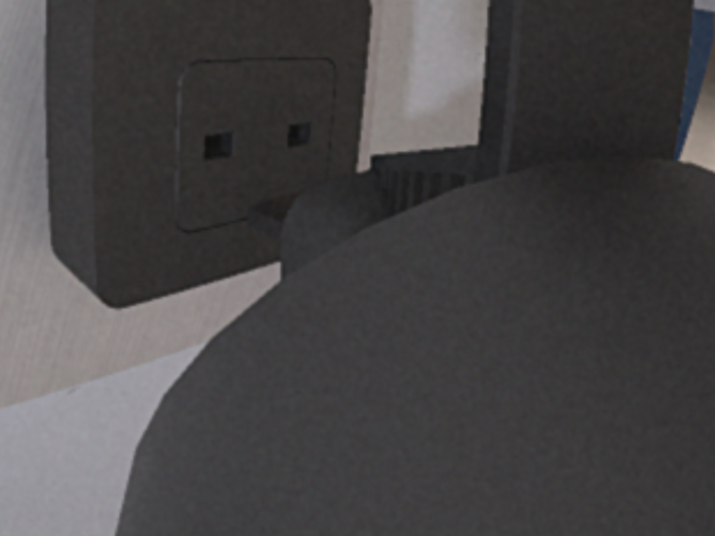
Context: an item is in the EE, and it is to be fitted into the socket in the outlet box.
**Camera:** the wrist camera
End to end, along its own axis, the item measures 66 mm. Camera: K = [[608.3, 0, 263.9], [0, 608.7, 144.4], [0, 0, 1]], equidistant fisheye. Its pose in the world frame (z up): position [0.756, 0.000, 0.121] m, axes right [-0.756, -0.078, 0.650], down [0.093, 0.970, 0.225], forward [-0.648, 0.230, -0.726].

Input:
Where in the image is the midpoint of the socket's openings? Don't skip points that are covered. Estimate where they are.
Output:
(262, 140)
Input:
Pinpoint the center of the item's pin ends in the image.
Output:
(297, 200)
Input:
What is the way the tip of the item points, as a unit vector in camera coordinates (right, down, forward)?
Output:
[-0.64, -0.22, 0.73]
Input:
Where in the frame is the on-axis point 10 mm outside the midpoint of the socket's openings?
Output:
(295, 151)
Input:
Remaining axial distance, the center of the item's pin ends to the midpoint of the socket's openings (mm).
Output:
2 mm
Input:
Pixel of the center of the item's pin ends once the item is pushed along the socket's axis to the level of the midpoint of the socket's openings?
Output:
(291, 197)
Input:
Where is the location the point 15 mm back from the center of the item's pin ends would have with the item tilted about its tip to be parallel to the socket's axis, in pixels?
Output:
(347, 220)
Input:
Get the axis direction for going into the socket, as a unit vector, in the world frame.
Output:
[0.00, 0.00, -1.00]
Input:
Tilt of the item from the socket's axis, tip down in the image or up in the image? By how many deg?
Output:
0 deg
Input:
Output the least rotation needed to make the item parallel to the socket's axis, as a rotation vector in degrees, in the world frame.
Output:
[-1, -1, 0]
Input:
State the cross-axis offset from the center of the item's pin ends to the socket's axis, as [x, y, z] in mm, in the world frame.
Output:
[10.0, -14.1, 0.0]
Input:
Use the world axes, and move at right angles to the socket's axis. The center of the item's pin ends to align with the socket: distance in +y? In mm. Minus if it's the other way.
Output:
-14
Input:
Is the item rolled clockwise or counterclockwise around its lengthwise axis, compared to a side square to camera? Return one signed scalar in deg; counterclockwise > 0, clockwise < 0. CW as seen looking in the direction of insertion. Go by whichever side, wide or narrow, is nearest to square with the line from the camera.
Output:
29
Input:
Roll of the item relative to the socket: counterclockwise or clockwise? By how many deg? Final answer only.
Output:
Counterclockwise, 3 deg
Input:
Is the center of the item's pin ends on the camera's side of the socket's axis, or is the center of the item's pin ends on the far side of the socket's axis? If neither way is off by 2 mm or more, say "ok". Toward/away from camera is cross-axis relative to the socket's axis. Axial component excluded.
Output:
Far side
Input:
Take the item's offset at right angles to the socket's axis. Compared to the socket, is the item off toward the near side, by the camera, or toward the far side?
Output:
Toward the far side, 15 mm.
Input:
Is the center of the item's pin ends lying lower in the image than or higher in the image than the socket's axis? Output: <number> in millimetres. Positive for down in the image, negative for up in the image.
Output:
9
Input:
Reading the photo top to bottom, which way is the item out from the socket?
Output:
Toward the bottom
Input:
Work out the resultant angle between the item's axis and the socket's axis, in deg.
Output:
1 deg
